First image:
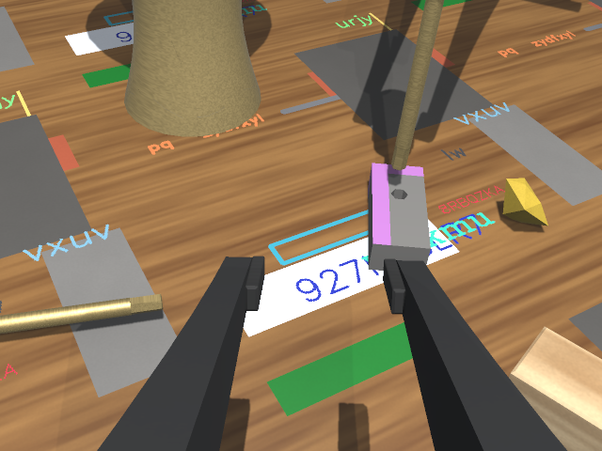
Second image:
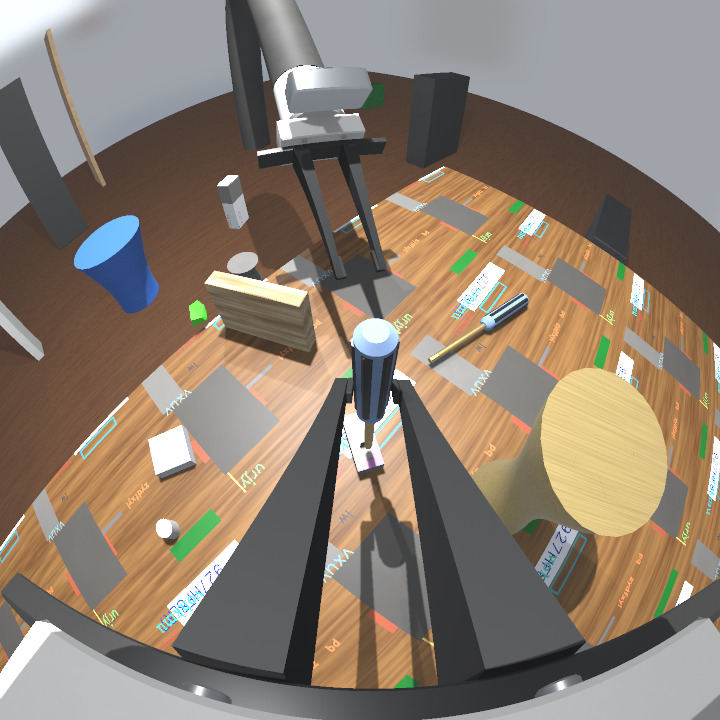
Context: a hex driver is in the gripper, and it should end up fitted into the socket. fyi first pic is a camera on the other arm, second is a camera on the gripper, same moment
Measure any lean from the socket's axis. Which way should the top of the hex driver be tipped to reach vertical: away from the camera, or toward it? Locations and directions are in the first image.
toward

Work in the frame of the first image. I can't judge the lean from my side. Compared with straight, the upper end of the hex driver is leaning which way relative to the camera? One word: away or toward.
away

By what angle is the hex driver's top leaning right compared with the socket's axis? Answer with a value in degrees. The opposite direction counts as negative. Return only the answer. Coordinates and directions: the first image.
1

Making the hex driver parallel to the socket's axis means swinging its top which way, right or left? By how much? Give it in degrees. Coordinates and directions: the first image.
1° left

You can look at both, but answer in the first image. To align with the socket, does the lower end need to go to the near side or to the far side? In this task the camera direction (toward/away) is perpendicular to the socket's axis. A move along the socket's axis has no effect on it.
Near side

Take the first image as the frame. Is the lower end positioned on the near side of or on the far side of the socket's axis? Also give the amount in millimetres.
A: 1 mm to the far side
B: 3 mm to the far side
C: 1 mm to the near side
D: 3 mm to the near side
B

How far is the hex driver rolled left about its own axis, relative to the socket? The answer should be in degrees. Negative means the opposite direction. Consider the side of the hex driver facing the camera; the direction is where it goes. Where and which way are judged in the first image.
18
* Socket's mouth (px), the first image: (399, 194)
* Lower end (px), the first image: (398, 166)
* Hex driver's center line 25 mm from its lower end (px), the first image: (410, 109)
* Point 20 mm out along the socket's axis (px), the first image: (407, 152)
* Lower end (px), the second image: (368, 445)
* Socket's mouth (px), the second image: (364, 445)
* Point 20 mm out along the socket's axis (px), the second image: (364, 437)
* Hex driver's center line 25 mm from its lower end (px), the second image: (368, 436)
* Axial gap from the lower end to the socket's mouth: 10 mm
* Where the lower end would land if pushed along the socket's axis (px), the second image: (367, 449)
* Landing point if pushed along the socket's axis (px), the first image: (394, 187)

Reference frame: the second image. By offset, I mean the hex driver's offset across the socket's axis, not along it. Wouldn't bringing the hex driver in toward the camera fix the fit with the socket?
No

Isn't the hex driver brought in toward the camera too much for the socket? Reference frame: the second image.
Yes
